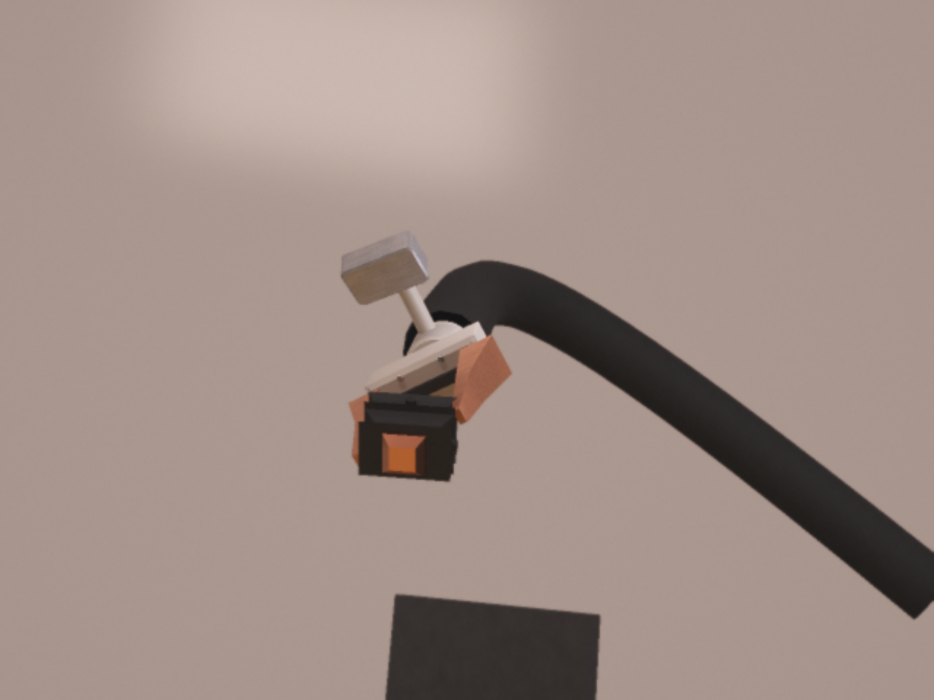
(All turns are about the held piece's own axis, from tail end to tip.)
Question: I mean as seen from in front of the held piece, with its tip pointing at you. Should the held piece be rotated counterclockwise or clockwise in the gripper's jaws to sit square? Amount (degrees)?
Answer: counterclockwise, 29.8°
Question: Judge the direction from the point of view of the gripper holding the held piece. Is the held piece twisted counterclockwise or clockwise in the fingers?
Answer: counterclockwise
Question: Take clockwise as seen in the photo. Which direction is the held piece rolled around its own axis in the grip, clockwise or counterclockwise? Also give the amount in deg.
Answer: clockwise, 29.8°
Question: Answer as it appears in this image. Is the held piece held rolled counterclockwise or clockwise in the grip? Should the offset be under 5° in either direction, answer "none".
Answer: clockwise
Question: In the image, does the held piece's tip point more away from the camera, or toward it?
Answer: toward
